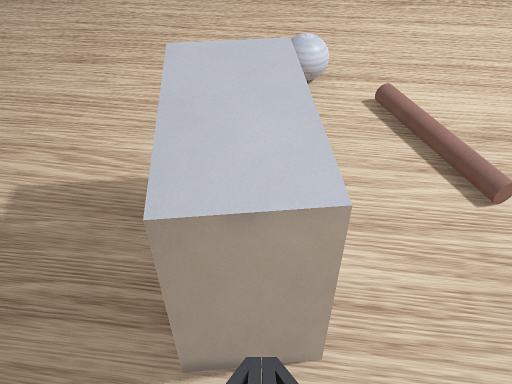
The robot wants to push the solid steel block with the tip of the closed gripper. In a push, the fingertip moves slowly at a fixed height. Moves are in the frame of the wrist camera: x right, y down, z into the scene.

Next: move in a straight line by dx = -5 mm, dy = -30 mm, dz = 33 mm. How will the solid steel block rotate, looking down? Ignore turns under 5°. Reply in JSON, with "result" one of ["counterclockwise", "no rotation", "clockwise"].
{"result": "no rotation"}
